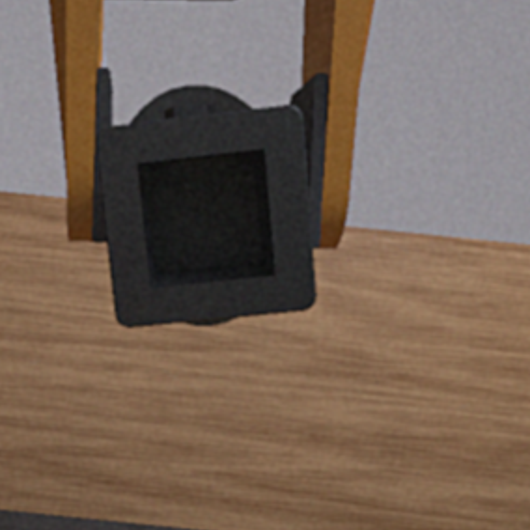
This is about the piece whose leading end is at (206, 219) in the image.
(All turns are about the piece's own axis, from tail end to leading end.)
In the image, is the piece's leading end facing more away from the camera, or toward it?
toward
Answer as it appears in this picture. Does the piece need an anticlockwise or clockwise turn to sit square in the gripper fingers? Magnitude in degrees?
8 degrees clockwise
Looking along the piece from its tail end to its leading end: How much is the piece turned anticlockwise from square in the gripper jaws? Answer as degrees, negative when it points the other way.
-8
